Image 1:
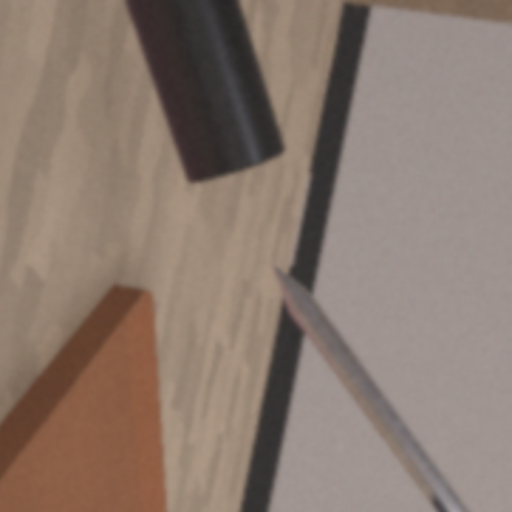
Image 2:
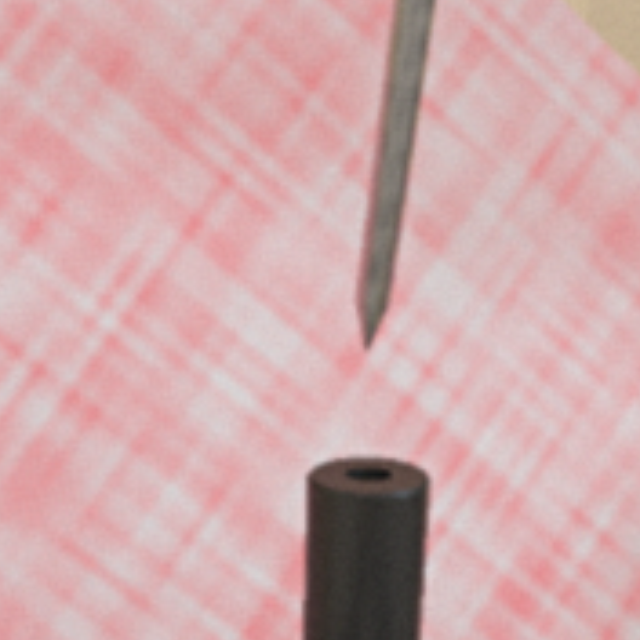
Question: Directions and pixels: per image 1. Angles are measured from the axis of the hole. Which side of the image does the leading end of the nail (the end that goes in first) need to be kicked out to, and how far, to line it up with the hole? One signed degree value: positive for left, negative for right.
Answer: -19°

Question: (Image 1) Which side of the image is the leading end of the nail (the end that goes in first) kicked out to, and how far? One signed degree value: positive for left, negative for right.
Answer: 19°

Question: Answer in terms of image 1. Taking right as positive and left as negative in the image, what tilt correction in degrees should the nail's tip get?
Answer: 19°

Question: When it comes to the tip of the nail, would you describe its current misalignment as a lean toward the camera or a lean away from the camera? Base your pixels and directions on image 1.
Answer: Away

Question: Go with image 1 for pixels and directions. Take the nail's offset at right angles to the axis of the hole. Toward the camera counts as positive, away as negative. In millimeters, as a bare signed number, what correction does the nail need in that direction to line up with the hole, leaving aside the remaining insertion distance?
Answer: 0.8
